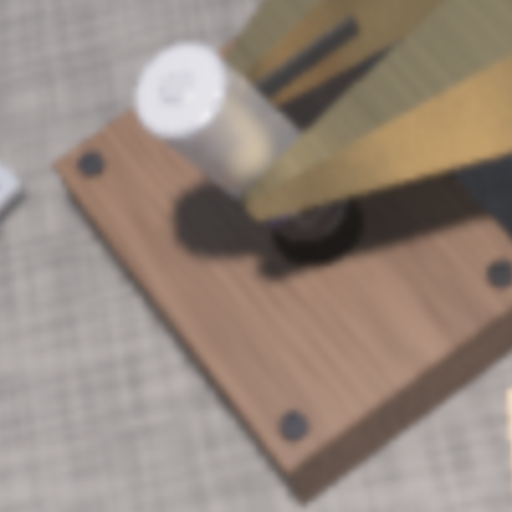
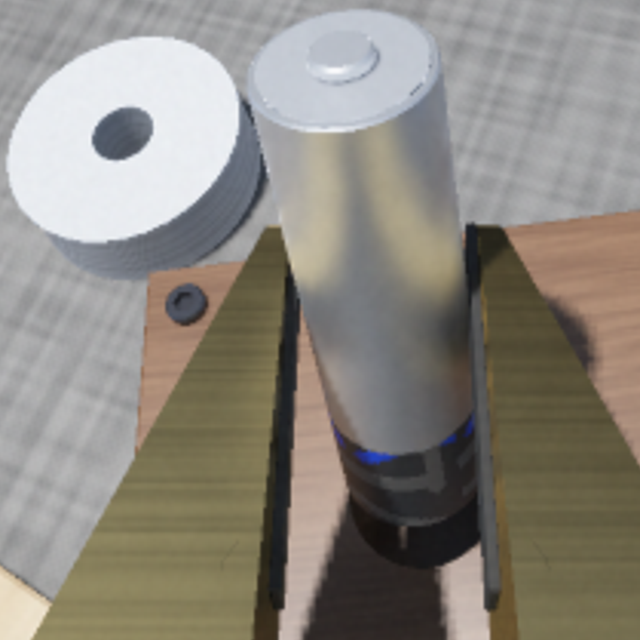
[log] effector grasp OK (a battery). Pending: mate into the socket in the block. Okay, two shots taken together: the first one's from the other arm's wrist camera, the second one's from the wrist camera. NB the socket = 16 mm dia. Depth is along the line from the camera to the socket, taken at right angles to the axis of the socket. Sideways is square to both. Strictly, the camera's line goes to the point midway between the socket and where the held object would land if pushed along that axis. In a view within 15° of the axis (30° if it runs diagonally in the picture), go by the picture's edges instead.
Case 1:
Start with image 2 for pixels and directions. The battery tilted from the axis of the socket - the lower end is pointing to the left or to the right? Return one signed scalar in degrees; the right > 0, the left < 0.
-9
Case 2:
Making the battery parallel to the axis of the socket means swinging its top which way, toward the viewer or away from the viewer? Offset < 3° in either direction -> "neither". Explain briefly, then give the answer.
Lower end at (415, 461)
50 mm back along its center line: (342, 62)
If it were straight, that would be at (300, 220)
The difference has a component of 139.3 px away from the viewer
At about 12.05 px/mm, that's 139.3 / 12.05 = 11.6 mm
Its top leans asin(11.6 / 50) = 13° that way, so its lower end points toward the viewer
So: Toward
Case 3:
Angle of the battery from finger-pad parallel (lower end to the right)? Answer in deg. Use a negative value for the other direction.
7
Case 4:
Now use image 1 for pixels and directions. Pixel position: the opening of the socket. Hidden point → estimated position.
(316, 225)
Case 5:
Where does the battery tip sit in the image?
(309, 200)
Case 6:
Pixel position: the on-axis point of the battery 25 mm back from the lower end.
(249, 149)
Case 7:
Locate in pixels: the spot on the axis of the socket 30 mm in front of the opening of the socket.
(294, 141)
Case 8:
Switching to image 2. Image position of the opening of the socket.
(422, 488)
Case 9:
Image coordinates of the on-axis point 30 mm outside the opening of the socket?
(372, 384)
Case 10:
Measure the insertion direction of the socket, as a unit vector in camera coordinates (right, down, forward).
[0.17, 0.57, 0.80]
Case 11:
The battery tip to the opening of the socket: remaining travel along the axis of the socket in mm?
8.9 mm
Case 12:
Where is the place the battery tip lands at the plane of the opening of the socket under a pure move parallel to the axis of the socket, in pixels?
(427, 487)
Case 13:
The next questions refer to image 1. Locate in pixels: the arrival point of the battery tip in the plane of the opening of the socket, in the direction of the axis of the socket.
(315, 223)
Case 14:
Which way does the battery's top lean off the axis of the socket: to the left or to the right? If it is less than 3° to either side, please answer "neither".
Left
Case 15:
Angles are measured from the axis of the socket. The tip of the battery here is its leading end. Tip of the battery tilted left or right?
Right
